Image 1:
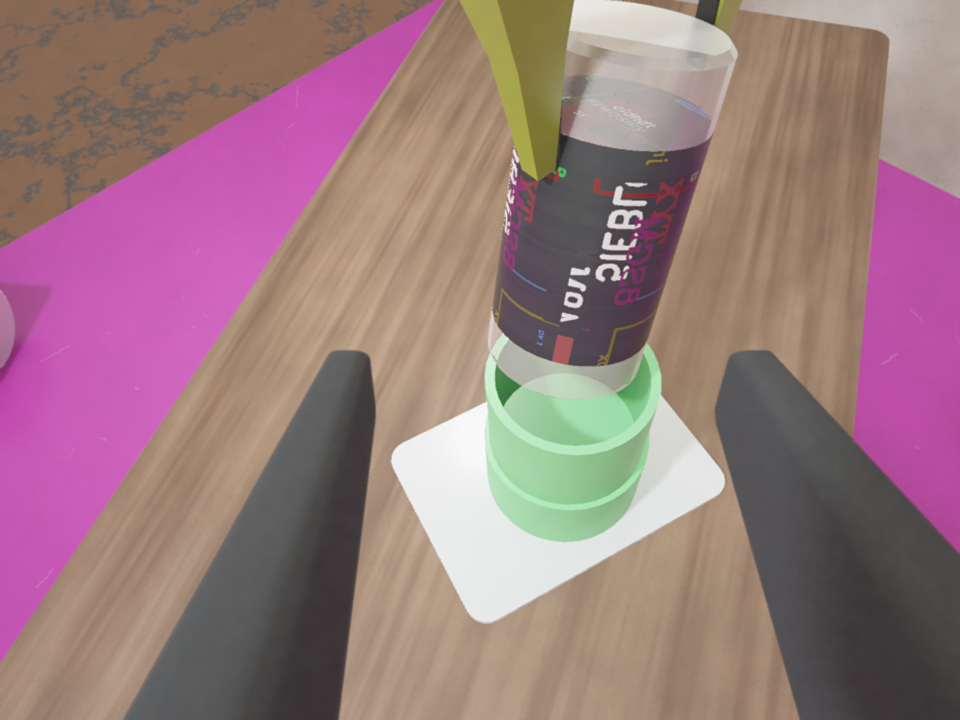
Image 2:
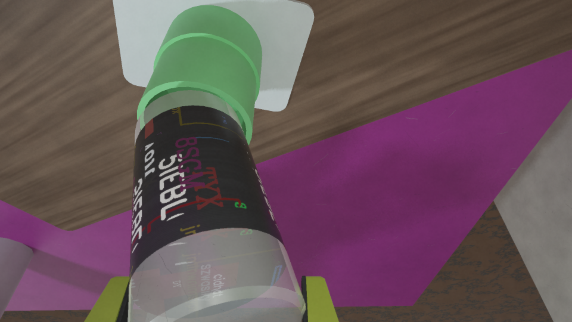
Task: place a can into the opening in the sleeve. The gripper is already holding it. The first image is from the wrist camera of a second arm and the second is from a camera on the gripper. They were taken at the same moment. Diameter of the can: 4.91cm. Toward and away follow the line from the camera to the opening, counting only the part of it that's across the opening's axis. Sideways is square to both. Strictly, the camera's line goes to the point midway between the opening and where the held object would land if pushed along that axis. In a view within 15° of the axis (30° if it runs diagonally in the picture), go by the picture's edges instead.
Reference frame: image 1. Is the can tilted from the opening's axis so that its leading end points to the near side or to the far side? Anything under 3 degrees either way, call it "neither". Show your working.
If it were straight, the can would be seen about 35° from end-on
It's seen about 52° from end-on
Its tail end leans 52 - 35 = 17° to the far side, so its leading end points to the near side
Answer: near side
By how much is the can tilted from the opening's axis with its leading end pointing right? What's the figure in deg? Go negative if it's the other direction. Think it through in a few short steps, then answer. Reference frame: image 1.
Leading end at x=562, y=352
50 mm back along its center line: x=593, y=214
If it were straight, that would be at x=571, y=246
The difference has a component of 18.5 px right
At about 3.69 px/mm, that's 18.5 / 3.69 = 5.0 mm
Its tail end leans asin(5.0 / 50) = 6° that way, so its leading end points left
Answer: -6
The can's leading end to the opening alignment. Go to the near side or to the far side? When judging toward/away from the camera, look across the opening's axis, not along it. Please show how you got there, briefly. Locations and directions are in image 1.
Image 1: leading end at x=562, y=352, opening at x=572, y=376
Image 2: leading end at x=190, y=133, opening at x=196, y=128
Let g be the gap along the axis, d the offset away from image 1's camera, and s the offset to the right in image 1
s ≈ -3.9 mm
In image 1 it looks 7.2 mm out along the axis: 0.54 g + 0.84 d + 0.01 s = 7.2
In image 2 it looks 3.1 mm out along the axis: 0.71 g - 0.62 d + 0.34 s = 3.1
Solving: g = 8.8 mm, d = 3.0 mm
Answer: near side
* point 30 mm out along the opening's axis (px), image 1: x=578, y=321
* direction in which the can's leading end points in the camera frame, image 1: [-0.10, 0.76, 0.64]
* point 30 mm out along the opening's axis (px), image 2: x=184, y=173
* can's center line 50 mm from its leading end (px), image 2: x=202, y=209
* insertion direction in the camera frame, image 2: [0.00, -0.76, 0.65]
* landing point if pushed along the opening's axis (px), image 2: x=193, y=121
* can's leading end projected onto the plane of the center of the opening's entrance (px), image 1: x=561, y=367
